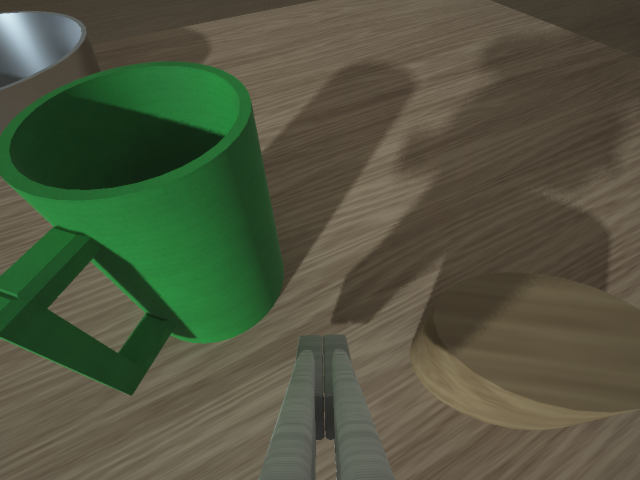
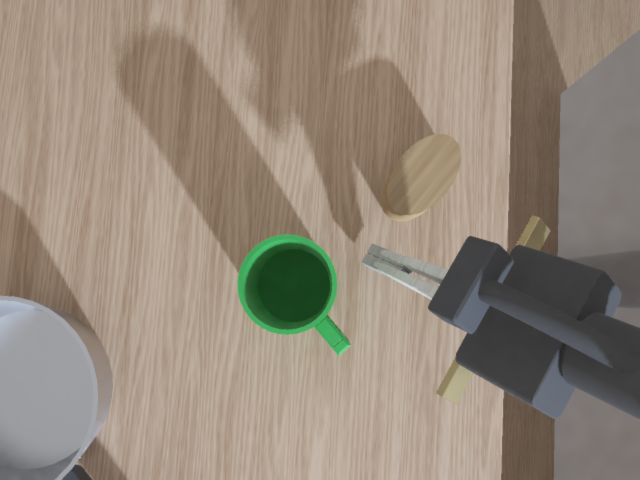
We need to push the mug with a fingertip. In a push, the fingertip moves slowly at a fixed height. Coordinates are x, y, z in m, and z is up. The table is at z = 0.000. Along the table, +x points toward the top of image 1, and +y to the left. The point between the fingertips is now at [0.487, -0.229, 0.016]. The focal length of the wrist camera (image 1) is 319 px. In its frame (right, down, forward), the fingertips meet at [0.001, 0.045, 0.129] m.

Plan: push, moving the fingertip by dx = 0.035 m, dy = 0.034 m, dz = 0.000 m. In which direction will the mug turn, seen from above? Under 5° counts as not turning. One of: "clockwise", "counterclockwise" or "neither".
counterclockwise

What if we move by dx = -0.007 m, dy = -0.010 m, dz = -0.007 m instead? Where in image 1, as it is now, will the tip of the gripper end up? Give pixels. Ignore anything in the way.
[348, 373]

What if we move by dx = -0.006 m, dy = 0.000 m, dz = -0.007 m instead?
[323, 369]
